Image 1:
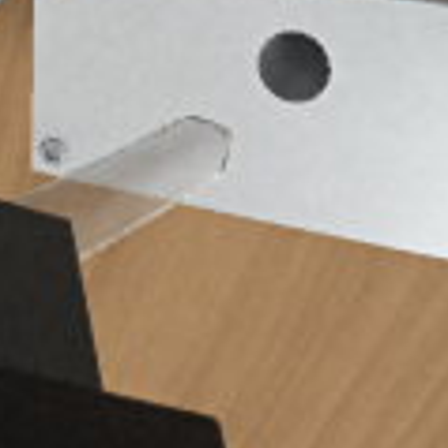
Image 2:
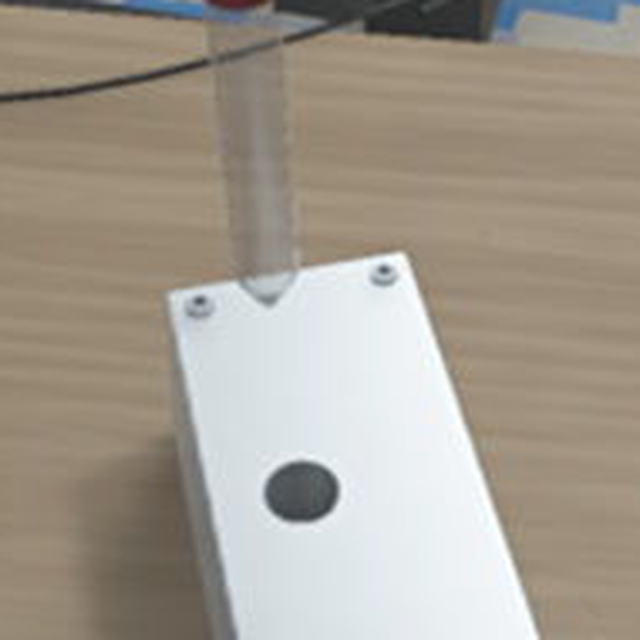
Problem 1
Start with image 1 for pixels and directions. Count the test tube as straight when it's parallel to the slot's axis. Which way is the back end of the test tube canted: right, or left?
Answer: It's canted left.
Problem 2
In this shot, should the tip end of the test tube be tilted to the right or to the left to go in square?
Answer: It should be tilted to the left.
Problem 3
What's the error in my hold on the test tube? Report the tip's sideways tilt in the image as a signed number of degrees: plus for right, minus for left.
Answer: 8.0°
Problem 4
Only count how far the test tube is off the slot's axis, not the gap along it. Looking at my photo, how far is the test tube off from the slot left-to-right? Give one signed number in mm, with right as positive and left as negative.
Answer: +2 mm
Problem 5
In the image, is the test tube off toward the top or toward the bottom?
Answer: Top
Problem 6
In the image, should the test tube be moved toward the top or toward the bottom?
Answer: Bottom
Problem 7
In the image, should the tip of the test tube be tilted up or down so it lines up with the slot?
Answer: up
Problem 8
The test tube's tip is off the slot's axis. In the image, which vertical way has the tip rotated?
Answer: Down
